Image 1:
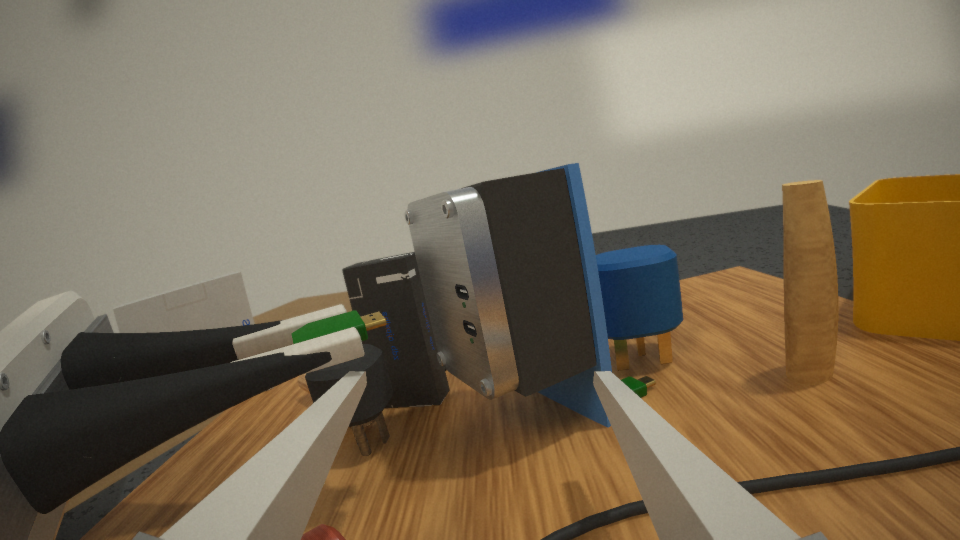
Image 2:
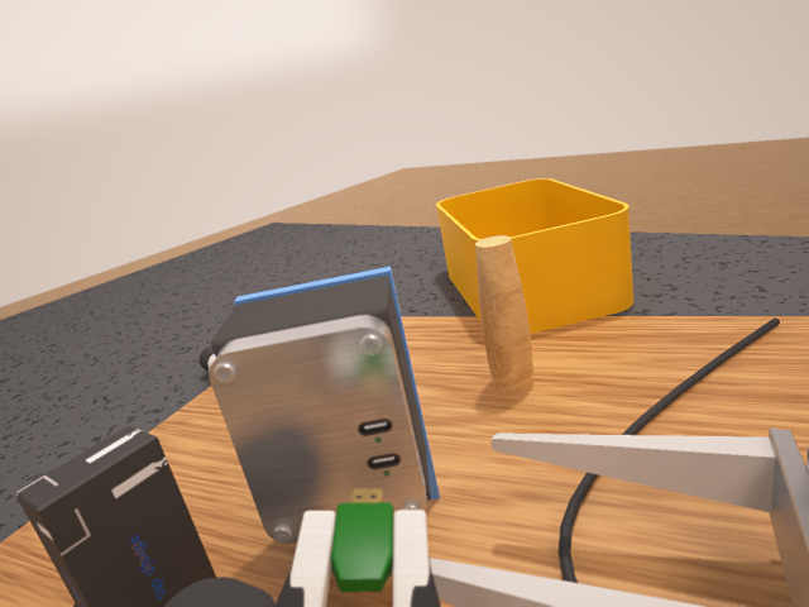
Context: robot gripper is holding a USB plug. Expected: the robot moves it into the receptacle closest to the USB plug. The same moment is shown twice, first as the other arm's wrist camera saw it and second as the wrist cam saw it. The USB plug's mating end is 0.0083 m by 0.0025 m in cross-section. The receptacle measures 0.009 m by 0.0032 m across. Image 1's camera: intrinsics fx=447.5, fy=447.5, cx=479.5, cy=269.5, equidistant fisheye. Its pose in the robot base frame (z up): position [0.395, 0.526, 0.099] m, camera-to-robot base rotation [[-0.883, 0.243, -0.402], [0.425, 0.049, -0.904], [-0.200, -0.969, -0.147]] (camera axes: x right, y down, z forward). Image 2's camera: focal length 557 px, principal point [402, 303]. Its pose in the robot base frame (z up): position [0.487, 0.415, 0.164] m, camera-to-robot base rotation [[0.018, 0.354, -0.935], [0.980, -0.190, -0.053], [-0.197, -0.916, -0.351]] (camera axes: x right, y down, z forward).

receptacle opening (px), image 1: [461, 292]
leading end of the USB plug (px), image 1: [383, 318]
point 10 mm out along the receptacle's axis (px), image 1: [433, 300]
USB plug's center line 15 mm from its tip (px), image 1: [337, 331]
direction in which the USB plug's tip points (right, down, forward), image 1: [0.88, -0.24, 0.40]
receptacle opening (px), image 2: [375, 427]
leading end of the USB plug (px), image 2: [366, 492]
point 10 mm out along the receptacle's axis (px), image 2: [374, 447]
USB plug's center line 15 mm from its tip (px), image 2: [364, 535]
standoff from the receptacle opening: 27 mm
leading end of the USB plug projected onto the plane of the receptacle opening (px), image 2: [370, 432]
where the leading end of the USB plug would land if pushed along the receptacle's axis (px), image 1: [460, 295]
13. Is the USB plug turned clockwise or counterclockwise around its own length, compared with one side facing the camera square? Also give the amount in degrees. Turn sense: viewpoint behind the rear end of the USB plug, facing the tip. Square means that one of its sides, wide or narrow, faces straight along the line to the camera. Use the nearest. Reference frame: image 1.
23° clockwise
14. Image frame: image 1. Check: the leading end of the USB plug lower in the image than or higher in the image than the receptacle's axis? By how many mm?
1 mm lower
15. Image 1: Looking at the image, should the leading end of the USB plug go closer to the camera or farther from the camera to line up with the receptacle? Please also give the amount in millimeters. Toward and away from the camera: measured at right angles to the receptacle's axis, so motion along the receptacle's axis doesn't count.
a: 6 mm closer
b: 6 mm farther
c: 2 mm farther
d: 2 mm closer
d
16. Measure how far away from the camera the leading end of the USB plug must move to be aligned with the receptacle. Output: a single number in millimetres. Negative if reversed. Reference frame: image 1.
-2
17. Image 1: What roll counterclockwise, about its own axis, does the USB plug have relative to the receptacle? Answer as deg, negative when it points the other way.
-11
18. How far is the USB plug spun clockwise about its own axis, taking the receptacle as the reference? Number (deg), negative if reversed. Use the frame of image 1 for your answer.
11
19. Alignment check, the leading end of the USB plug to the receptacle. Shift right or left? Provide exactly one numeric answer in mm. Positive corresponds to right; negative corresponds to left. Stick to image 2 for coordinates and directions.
1
